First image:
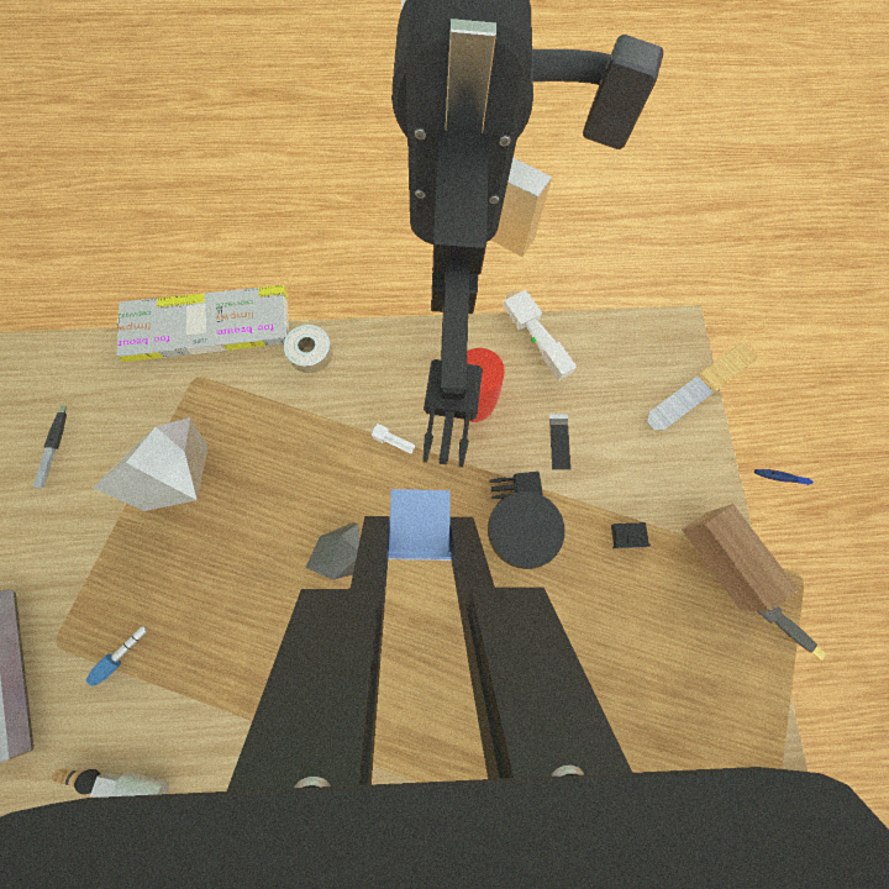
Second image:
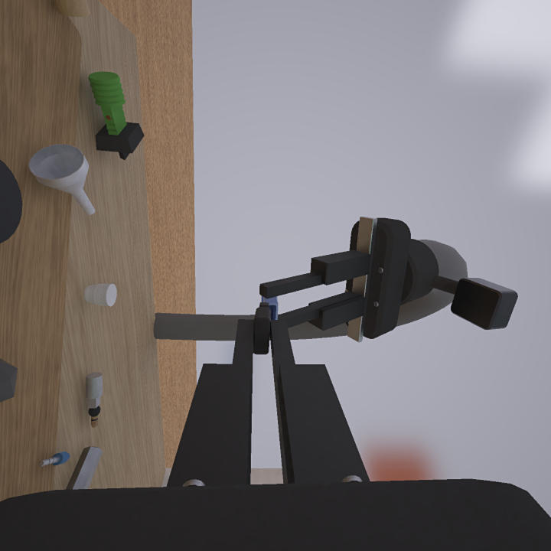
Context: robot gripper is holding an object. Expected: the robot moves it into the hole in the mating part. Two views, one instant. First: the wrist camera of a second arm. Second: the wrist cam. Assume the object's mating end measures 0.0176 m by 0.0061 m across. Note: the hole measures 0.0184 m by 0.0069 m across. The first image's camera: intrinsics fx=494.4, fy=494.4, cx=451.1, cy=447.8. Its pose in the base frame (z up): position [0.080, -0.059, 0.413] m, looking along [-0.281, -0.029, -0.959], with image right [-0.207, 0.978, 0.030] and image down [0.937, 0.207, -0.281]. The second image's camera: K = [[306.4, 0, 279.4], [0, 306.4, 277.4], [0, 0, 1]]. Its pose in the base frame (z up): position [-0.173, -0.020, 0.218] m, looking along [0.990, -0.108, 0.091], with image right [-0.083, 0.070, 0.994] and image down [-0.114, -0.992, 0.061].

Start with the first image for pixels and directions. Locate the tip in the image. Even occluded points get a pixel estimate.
(443, 462)

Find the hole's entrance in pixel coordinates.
(420, 492)

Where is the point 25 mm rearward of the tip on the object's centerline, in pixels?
(451, 404)

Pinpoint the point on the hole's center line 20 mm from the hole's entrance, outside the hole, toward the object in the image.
(422, 439)

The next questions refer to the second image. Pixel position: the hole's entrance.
(271, 316)

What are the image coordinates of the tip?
(264, 313)

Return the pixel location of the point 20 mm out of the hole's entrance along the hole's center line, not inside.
(273, 329)

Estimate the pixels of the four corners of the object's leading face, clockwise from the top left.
(259, 302), (268, 302), (268, 324), (259, 324)

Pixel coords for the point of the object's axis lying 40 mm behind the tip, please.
(261, 335)

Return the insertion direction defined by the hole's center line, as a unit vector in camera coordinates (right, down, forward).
[-0.10, -0.30, 0.95]

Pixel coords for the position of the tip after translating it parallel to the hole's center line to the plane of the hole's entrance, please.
(263, 306)

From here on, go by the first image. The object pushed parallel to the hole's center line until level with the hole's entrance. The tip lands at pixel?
(442, 495)

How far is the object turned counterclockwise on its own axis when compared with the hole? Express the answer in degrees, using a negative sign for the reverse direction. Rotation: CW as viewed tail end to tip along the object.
0

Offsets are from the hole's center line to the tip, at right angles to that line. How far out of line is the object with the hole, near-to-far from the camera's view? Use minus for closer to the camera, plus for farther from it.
+6.3 mm

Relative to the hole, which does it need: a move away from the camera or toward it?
toward

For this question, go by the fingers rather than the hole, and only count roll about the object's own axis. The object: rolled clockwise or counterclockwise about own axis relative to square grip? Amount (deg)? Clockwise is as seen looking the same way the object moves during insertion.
0°

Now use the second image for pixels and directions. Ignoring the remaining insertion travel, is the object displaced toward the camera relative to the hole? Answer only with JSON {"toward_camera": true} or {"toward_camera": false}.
{"toward_camera": true}

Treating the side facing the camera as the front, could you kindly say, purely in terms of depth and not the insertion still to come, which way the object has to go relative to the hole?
Toward the back

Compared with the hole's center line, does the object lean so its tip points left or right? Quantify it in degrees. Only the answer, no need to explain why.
right, 4°

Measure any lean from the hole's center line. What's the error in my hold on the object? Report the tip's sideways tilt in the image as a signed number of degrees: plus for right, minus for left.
4°
